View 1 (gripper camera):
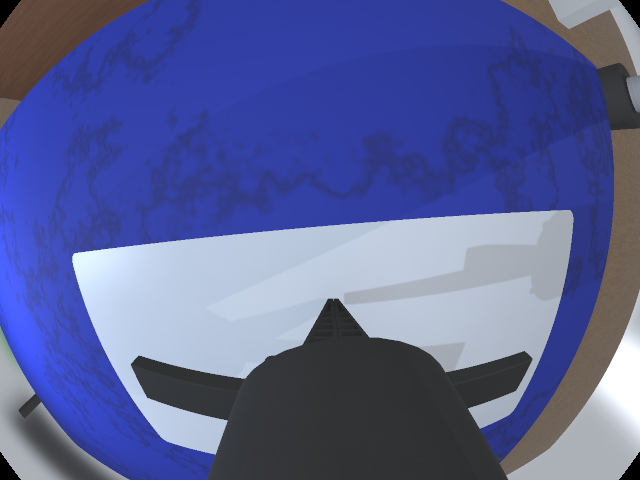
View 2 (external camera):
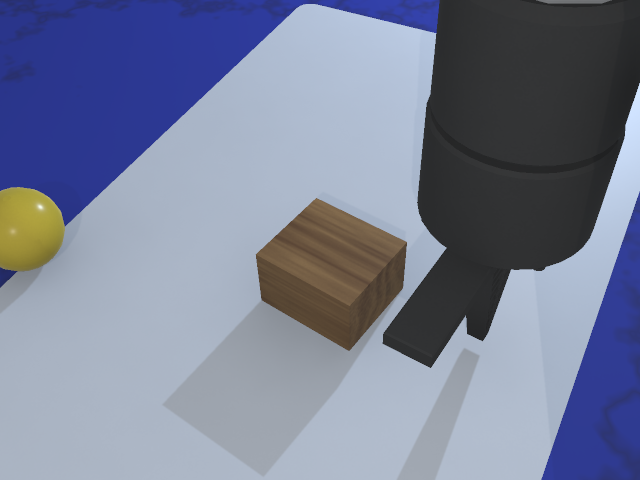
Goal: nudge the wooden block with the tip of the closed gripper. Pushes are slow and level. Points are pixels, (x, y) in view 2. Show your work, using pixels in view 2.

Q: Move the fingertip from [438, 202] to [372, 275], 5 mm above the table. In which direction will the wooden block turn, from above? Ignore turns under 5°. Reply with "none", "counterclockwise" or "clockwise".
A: Center of mass: [332, 271]
Looking along the push, its line passes 10 mm left of the center of mass.
Pushing on the left turns it clockwise.
Answer: clockwise
